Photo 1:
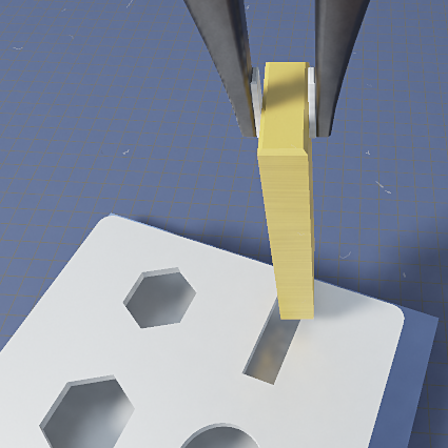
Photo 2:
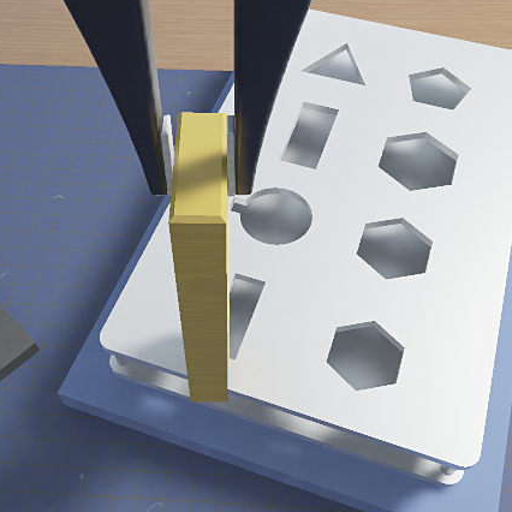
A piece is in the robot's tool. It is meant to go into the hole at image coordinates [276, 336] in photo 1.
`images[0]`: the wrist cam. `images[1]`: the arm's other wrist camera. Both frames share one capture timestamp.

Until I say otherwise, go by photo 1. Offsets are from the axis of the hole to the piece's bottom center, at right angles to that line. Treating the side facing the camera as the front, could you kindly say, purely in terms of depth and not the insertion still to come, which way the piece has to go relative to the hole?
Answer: Toward the front

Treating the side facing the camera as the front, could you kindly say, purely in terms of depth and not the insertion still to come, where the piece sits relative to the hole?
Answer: Behind it

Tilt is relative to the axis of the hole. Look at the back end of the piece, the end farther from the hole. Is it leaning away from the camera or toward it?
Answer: Toward it

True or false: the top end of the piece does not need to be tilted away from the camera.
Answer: False

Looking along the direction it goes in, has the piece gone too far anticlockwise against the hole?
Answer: Yes

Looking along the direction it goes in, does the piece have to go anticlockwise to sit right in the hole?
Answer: No

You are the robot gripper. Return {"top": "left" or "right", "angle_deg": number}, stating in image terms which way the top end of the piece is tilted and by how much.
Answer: {"top": "left", "angle_deg": 2}

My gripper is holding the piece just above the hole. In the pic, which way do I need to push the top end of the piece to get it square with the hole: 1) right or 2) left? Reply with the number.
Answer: 1

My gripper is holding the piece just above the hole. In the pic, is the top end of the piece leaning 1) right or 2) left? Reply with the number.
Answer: 2

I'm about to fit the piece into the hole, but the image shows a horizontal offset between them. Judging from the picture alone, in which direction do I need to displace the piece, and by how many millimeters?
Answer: Left, 9.9 mm.

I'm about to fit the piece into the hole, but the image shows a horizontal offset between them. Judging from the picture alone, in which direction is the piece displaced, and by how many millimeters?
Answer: Right, 9.9 mm.

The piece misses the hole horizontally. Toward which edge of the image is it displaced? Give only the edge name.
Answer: right
